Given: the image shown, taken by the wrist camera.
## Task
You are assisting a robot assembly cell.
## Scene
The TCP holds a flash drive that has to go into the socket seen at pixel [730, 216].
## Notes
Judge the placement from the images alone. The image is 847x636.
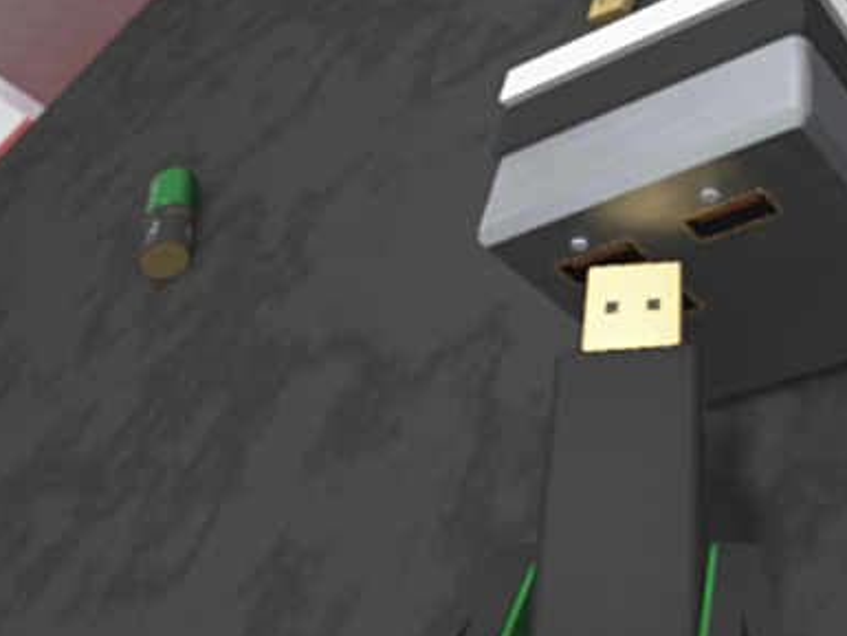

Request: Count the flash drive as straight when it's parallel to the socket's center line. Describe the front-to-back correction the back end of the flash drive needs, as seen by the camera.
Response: Leaning toward the camera
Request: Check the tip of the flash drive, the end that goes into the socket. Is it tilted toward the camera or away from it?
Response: Toward the camera
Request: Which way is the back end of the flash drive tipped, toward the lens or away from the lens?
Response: Away from the lens
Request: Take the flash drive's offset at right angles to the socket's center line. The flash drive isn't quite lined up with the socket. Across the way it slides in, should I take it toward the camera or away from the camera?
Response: toward
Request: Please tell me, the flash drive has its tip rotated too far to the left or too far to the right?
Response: Too far to the left.
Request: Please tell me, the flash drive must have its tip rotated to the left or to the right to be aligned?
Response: To the right.
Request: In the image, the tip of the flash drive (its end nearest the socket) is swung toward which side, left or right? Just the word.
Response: left
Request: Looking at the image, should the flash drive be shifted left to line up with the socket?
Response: No
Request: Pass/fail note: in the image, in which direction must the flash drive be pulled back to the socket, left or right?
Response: Right
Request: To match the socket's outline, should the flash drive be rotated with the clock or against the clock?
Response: against
